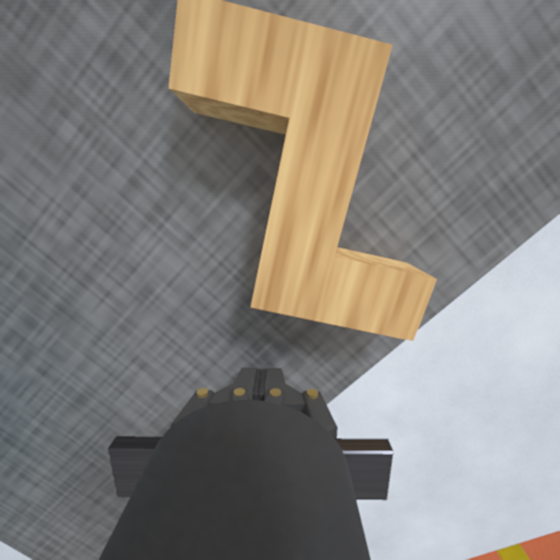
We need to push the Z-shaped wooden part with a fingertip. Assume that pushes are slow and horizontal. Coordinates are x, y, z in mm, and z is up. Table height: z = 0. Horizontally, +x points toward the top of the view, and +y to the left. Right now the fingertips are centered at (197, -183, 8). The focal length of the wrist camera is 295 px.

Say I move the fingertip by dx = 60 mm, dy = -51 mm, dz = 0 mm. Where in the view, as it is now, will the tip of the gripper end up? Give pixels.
(376, 261)

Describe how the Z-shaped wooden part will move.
It slides, and turns counterclockwise by about 25° (seen from above).
